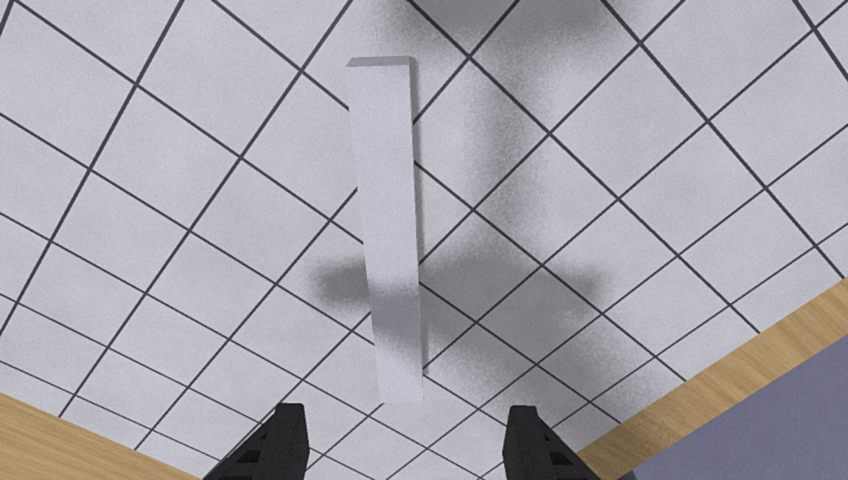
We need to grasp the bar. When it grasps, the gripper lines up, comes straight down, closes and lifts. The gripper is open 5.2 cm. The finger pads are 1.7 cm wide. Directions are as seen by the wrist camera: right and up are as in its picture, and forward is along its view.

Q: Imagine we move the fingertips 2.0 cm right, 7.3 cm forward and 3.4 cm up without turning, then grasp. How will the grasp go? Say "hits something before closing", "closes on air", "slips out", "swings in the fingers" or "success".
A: hits something before closing

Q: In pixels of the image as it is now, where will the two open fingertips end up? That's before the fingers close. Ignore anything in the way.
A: (398, 275) and (522, 277)
